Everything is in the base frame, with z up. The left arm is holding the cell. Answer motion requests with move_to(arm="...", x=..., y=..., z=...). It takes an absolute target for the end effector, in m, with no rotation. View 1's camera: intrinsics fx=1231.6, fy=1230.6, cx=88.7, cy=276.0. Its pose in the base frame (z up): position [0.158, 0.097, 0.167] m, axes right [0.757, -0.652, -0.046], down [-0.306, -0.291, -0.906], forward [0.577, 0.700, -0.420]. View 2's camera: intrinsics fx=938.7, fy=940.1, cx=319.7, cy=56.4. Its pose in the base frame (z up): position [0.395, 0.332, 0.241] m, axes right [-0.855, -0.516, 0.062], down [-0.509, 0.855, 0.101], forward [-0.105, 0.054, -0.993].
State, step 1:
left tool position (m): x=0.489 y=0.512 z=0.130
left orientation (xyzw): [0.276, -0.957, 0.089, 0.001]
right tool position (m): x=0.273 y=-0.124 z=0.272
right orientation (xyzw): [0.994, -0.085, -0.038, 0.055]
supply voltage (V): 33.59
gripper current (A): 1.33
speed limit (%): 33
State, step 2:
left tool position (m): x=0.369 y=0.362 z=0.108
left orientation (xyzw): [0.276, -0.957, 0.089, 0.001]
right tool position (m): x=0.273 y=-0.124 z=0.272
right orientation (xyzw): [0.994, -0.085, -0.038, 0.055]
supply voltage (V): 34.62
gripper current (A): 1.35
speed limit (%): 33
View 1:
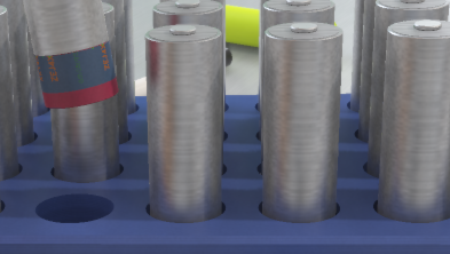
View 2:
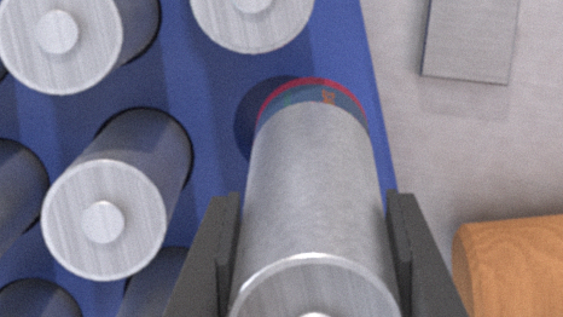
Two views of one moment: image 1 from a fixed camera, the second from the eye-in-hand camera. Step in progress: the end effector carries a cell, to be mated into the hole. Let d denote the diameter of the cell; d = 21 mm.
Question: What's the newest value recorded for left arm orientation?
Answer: [0.276, -0.957, 0.089, 0.001]
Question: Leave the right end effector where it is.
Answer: move_to(arm="right", x=0.273, y=-0.124, z=0.272)
